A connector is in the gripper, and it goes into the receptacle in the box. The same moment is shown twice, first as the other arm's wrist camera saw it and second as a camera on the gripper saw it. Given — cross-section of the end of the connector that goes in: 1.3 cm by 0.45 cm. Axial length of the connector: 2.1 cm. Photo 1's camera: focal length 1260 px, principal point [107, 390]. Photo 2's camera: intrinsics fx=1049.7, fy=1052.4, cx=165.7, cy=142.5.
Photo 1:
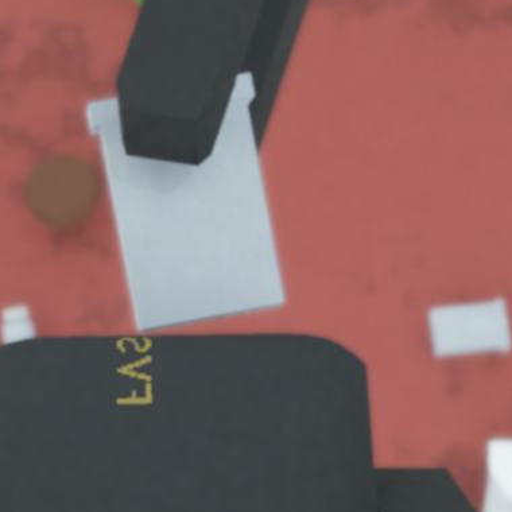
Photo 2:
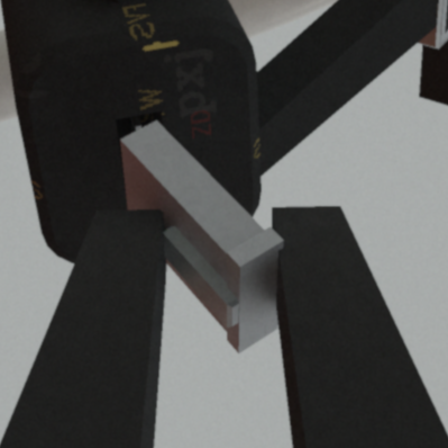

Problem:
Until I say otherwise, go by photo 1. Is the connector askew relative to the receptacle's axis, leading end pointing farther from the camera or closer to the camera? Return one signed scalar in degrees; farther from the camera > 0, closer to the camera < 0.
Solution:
23
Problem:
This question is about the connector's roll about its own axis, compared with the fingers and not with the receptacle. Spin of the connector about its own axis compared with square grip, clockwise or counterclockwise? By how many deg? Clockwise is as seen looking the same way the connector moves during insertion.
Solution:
clockwise, 1 deg
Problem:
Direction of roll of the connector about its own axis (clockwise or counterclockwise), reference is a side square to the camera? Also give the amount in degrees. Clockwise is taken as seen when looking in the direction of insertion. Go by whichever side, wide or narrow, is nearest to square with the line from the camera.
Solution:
counterclockwise, 6 deg
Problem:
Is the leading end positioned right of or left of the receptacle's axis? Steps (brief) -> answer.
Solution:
Leading end at [210, 319], receptacle at [156, 392]
Gap along the axis ≈ 7.4 mm
Pushed straight in, it lands at [212, 396]
Its miss has a component of 55.4 px right
Scale that way ≈ 11.41 px/mm
Offset = 55.4 / 11.41 = 4.9 mm
So: right
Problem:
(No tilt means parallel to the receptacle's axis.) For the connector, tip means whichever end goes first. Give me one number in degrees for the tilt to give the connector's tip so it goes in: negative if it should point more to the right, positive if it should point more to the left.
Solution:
+10°
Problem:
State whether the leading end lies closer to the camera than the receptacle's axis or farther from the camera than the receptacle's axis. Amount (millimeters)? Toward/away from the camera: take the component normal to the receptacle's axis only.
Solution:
farther, 1.3 mm
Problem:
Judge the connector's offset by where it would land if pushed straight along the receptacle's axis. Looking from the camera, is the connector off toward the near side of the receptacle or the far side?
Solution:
Far side
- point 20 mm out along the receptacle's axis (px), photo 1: [154, 191]
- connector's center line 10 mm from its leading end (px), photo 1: [189, 210]
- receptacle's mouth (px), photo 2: [144, 164]
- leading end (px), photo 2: [140, 170]
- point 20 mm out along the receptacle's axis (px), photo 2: [179, 280]
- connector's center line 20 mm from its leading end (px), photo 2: [256, 295]
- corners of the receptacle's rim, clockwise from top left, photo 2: [115, 119], [161, 111], [171, 205], [128, 213]
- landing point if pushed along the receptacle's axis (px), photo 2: [129, 131]
